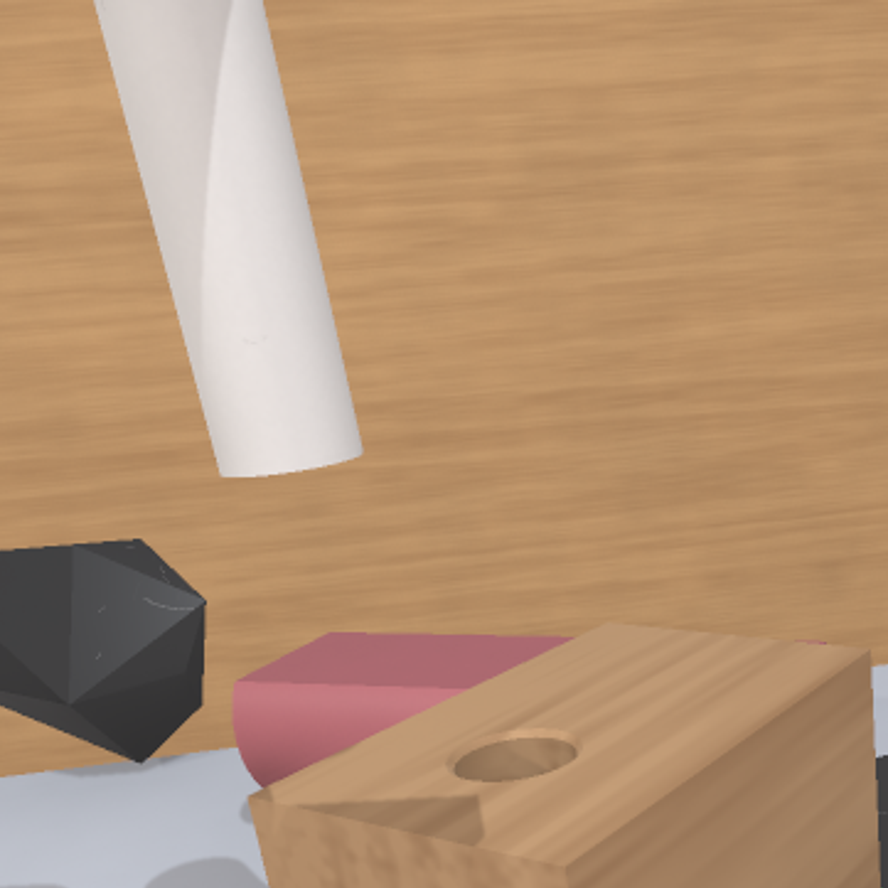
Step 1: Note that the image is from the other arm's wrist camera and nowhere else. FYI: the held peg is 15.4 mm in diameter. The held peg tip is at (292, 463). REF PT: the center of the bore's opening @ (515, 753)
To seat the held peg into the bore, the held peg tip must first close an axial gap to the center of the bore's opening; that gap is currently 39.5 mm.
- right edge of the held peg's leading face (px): (363, 452)

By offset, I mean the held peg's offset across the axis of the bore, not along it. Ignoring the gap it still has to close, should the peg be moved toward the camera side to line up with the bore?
No

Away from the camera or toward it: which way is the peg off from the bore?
toward

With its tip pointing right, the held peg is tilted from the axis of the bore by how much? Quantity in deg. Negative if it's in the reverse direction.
+2

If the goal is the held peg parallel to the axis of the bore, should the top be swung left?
no
